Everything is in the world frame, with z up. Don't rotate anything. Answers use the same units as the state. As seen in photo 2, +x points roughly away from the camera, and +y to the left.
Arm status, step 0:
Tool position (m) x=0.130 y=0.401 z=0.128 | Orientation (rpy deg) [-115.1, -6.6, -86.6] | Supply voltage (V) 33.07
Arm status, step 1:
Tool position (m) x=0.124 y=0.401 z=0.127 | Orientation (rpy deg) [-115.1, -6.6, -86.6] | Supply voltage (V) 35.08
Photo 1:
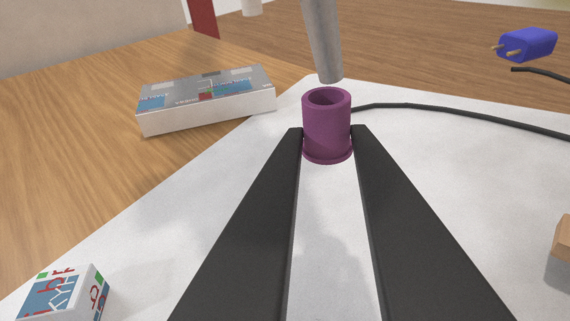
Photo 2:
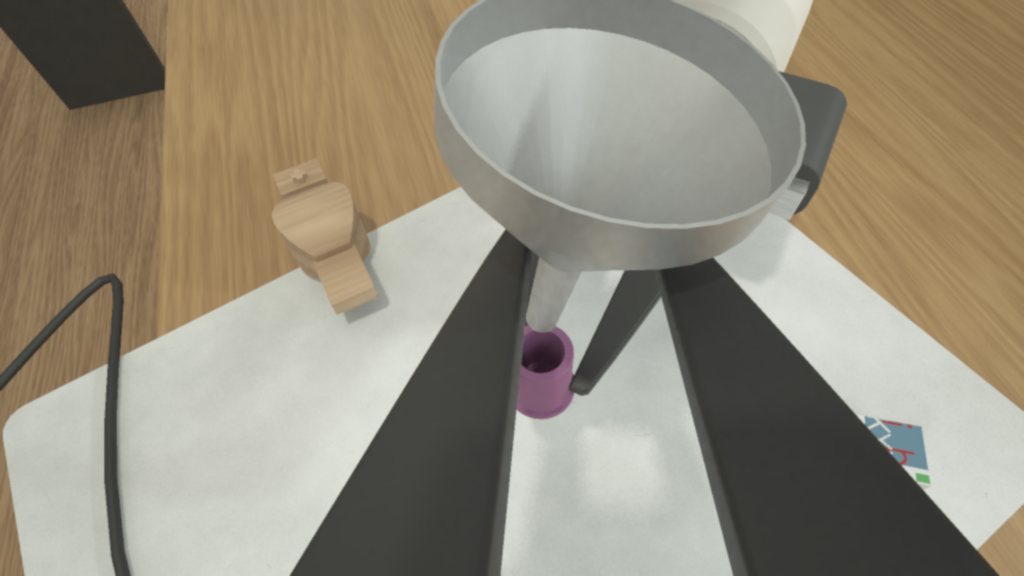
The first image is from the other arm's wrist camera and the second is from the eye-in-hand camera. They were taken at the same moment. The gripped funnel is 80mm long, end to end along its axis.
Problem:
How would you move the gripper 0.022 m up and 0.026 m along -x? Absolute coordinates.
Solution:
x=0.098 y=0.401 z=0.149
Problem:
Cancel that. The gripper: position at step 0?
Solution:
x=0.130 y=0.401 z=0.128
